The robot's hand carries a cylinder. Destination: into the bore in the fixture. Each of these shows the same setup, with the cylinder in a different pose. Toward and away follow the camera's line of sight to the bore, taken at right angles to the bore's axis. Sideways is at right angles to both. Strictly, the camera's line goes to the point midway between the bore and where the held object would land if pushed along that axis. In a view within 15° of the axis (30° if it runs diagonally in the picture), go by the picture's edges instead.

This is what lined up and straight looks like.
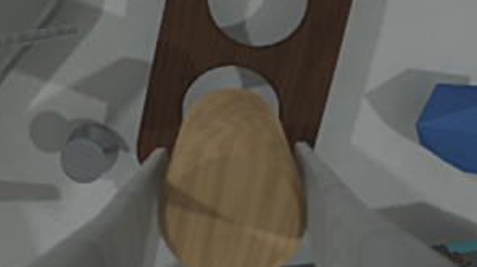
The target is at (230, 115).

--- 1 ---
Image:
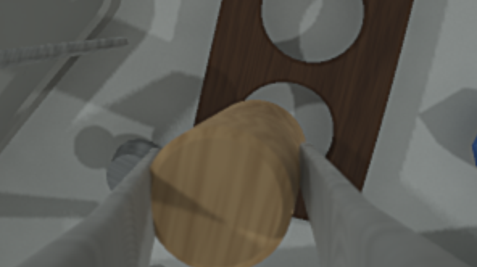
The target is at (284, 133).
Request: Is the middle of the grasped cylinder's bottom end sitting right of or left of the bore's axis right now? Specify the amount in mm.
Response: 8.8 mm left
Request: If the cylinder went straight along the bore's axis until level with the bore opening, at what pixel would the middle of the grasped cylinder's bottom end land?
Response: (257, 134)
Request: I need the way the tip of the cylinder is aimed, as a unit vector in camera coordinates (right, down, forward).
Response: [0.20, -0.18, 0.96]

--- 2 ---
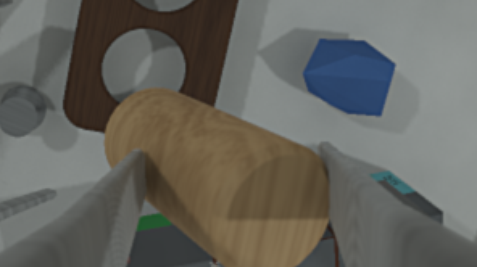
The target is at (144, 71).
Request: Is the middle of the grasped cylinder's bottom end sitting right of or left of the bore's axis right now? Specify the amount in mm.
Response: 1.3 mm left
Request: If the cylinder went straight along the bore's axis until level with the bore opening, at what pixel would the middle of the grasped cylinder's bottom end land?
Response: (141, 92)
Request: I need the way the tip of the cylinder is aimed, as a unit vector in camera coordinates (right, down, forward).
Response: [-0.47, -0.28, 0.84]

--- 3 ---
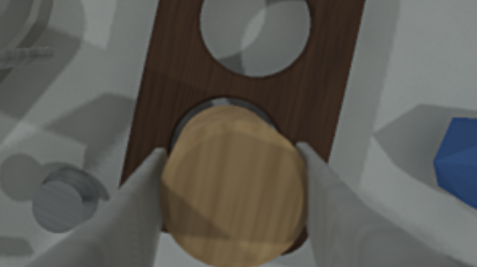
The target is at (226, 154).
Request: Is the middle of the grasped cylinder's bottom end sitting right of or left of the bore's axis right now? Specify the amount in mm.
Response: 0.1 mm left
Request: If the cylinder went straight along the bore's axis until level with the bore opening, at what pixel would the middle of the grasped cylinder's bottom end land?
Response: (226, 154)
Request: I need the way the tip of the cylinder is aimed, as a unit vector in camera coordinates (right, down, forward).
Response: [0.00, -0.14, 0.99]

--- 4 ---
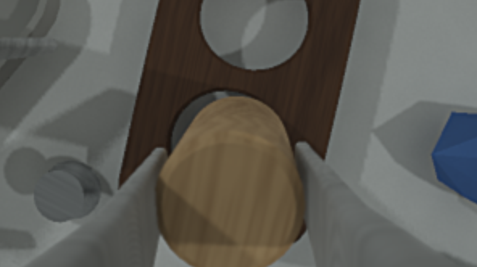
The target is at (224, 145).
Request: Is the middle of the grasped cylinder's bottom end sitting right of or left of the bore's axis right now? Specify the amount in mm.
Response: 3.8 mm right
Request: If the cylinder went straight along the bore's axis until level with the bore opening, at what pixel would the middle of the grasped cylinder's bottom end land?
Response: (237, 144)
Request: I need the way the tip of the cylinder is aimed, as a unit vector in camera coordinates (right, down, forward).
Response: [0.07, -0.21, 0.97]

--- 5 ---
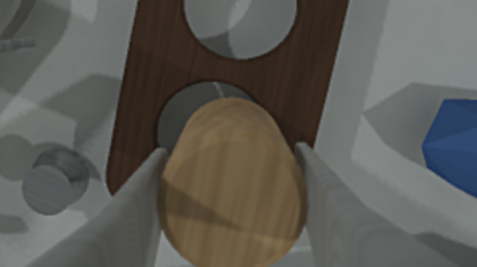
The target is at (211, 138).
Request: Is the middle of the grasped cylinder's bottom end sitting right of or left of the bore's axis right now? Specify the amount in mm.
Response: 5.9 mm right
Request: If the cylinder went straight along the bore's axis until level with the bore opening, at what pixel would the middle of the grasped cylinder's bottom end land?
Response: (231, 145)
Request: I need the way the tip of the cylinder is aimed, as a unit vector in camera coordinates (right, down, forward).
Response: [0.03, -0.20, 0.98]

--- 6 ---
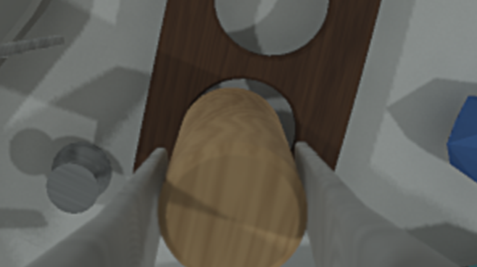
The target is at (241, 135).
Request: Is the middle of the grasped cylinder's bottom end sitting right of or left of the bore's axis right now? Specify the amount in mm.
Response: 3.0 mm left
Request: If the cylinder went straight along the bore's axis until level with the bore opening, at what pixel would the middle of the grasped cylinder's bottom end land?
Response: (231, 134)
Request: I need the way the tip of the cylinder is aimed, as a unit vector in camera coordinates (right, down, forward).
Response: [0.03, -0.29, 0.96]

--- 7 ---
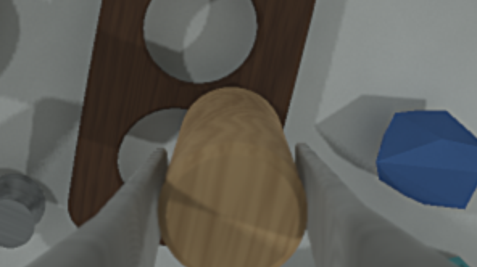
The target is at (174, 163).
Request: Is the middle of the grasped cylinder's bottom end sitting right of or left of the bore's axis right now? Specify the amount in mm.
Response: 19.1 mm right
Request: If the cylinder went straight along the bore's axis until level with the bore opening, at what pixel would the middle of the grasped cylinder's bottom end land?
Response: (229, 133)
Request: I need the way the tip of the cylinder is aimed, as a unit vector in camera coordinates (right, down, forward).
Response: [0.03, -0.29, 0.96]
